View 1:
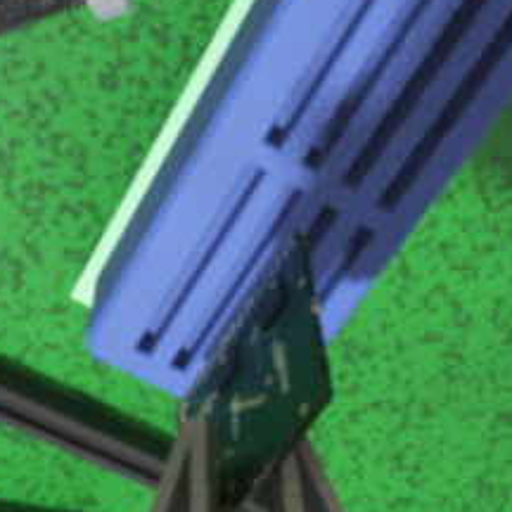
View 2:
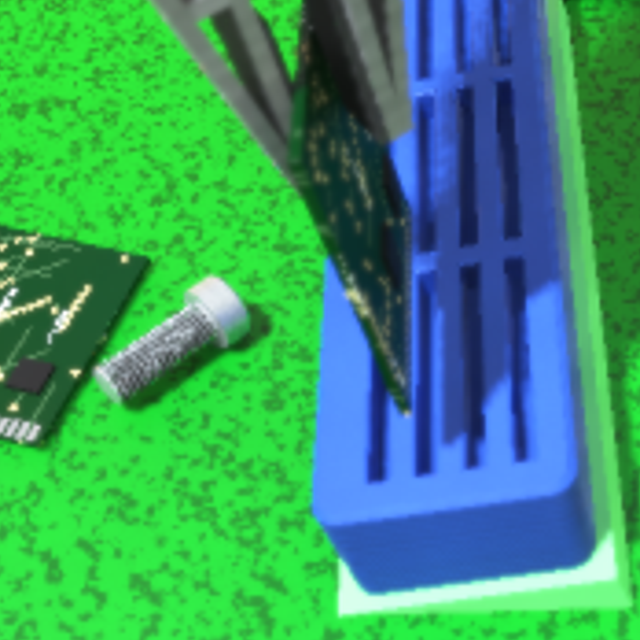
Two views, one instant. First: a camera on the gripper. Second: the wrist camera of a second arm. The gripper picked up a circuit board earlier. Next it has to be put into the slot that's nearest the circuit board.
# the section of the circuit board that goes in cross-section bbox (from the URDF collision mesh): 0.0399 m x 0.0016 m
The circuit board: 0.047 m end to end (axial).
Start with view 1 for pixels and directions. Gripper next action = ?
It's lined up and straight, so guide it straight in.
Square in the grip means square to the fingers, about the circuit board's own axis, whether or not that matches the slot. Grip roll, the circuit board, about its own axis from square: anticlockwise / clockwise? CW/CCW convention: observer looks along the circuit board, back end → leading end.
clockwise
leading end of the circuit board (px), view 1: (237, 323)
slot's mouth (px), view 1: (233, 284)
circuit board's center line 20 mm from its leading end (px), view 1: (241, 389)
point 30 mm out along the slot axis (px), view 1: (239, 374)
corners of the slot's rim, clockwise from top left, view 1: (288, 184), (304, 193), (185, 372), (170, 365)
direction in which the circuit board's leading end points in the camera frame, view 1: [0.00, -0.63, 0.78]
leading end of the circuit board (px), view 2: (406, 310)
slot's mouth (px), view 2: (425, 365)
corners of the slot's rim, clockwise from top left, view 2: (416, 271), (434, 268), (436, 472), (415, 475)
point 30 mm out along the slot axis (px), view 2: (372, 229)
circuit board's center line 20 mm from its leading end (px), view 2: (368, 213)
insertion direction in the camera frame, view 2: [0.18, 0.55, 0.82]
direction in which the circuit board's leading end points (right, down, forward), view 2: [0.18, 0.54, 0.82]
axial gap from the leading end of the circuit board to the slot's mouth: 13 mm
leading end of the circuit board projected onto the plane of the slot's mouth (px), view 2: (428, 366)
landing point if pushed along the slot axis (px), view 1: (235, 286)
